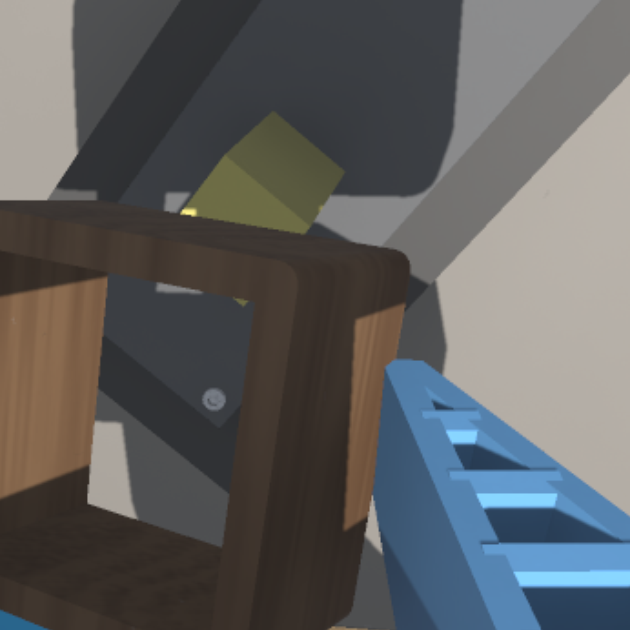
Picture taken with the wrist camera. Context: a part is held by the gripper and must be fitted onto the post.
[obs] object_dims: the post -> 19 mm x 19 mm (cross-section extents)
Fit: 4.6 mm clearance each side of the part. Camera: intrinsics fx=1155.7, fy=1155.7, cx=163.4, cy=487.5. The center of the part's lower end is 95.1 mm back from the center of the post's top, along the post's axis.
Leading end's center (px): [216, 404]
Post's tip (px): [234, 232]
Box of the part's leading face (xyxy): [60, 198, 415, 622]
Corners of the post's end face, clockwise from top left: [224, 154], [310, 226], [243, 306], [161, 238]
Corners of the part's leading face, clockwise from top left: [88, 198], [415, 252], [351, 622], [60, 523]
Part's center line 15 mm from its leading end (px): [127, 430]
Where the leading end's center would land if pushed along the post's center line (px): [350, 180]
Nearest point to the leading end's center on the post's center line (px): [33, 473]
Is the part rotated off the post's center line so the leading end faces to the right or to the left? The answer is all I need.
Right
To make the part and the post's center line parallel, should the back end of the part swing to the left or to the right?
Right
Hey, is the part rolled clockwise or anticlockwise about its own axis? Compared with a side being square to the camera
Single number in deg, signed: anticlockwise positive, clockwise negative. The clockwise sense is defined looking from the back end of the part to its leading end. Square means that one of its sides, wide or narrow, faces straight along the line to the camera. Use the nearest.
-27
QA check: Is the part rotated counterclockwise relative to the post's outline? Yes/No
Yes
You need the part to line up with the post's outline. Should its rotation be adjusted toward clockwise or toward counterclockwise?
It should be adjusted toward clockwise.
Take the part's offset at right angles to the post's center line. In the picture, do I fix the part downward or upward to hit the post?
Fix it downward in the picture.
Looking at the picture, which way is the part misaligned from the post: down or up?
Up
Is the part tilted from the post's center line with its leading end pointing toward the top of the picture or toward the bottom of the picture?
Down
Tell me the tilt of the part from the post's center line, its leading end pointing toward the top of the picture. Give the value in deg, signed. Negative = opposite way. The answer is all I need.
-12
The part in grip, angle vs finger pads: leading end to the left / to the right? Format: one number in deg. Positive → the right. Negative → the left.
33
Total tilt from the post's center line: 21°
